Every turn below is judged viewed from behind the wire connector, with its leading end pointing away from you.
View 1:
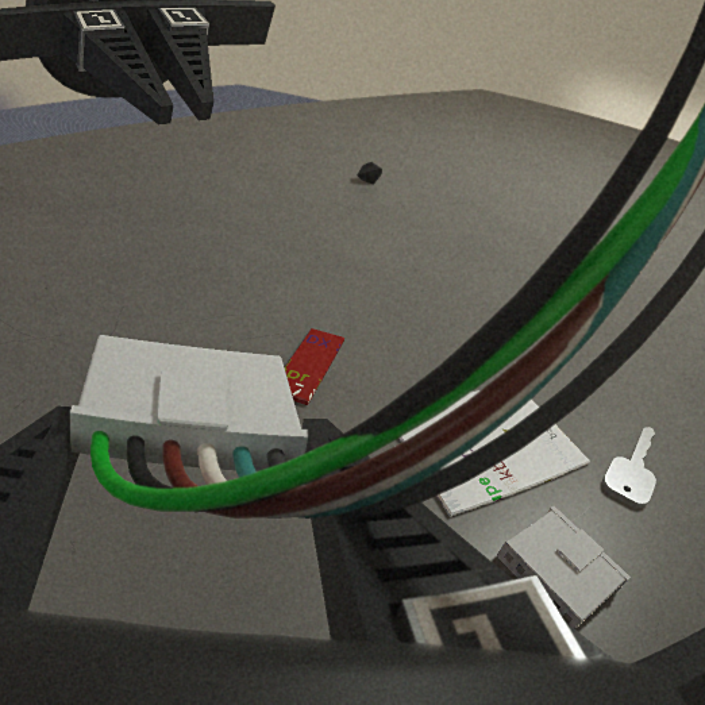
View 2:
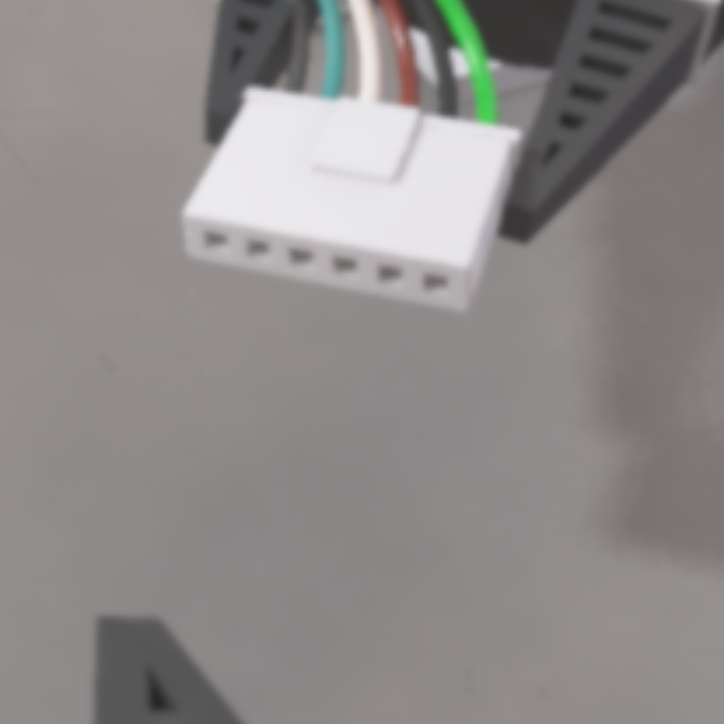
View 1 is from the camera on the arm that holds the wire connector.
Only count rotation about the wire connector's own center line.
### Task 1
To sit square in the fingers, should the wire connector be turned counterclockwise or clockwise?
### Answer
Counterclockwise
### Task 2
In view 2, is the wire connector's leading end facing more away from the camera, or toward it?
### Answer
Toward
